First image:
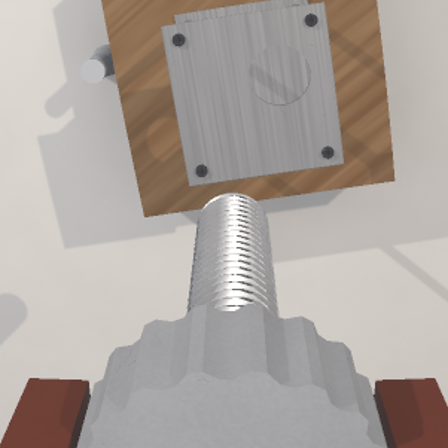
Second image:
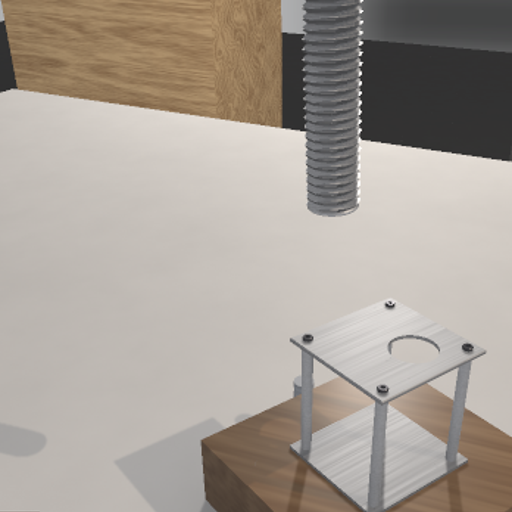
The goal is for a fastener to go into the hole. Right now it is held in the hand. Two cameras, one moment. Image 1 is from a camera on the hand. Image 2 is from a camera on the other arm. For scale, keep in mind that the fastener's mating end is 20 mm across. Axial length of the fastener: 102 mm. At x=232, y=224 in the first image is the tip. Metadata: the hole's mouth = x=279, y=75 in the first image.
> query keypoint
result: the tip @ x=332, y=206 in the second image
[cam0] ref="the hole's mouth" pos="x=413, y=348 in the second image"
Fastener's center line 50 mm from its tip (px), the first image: x=232, y=319
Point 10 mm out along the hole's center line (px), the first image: x=281, y=80
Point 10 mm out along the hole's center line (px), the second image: x=415, y=328
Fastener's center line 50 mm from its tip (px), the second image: x=332, y=65
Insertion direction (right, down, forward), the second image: [0.01, 0.84, 0.54]
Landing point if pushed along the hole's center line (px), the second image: x=328, y=349
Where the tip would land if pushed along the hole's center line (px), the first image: x=232, y=161
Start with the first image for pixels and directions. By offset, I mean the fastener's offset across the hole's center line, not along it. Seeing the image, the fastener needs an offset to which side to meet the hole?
The right
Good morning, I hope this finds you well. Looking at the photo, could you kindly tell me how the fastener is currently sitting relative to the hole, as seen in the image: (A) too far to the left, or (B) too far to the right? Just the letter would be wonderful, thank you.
A
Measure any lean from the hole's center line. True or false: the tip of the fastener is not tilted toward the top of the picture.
False
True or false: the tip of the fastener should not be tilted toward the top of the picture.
True
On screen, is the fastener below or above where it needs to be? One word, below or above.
below
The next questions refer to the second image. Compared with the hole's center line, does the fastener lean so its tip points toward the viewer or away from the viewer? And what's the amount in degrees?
Away, 1 deg
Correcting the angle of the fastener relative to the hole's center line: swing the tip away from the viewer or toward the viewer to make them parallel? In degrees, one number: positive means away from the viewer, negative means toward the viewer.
-1
